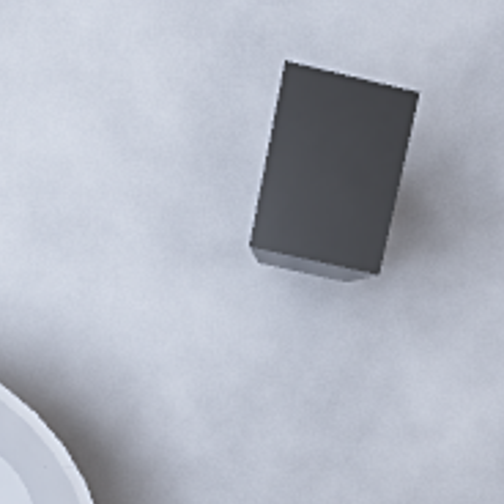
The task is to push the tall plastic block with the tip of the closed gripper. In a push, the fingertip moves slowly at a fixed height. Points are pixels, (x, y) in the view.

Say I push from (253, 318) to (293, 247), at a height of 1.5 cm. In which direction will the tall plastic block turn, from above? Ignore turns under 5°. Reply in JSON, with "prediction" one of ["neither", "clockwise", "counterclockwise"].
{"prediction": "neither"}
